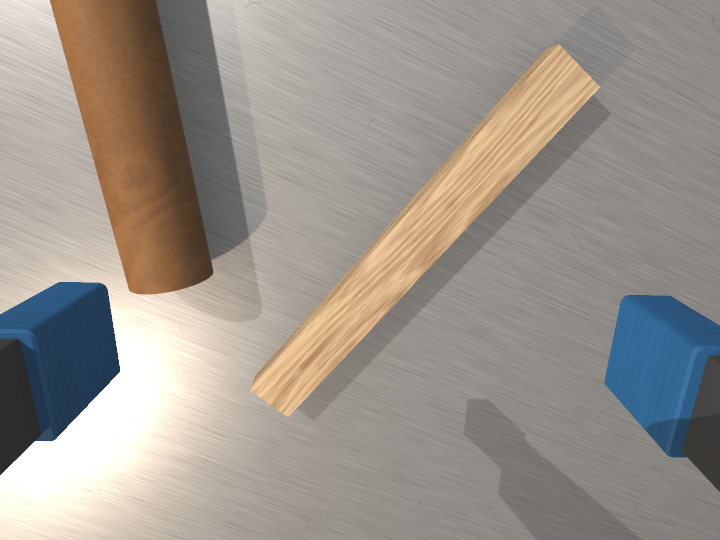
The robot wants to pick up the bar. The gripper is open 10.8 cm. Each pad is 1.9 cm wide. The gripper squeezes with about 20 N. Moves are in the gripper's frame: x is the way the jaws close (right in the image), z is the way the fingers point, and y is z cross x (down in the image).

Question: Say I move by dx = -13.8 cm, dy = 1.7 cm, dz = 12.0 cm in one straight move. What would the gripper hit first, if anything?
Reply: The wooden rod

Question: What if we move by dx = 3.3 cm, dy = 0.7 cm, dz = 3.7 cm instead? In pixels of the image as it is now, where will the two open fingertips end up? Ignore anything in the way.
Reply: (293, 298) and (658, 306)

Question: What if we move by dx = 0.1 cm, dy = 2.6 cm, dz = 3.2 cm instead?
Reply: (184, 361) and (544, 369)
